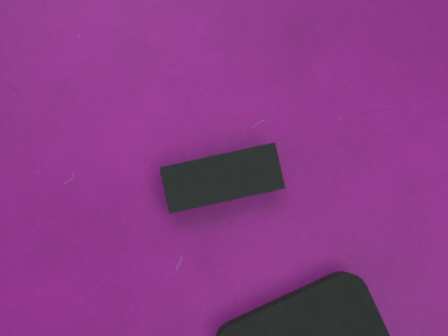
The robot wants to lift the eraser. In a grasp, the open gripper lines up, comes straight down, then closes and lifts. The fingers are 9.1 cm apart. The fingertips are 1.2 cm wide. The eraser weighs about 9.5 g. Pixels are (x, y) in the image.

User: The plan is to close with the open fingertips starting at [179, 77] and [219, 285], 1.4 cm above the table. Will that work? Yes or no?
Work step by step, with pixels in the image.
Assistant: Way in: clear.
Between the pads: nothing. They close 0.3 cm short of it.
Answer: No
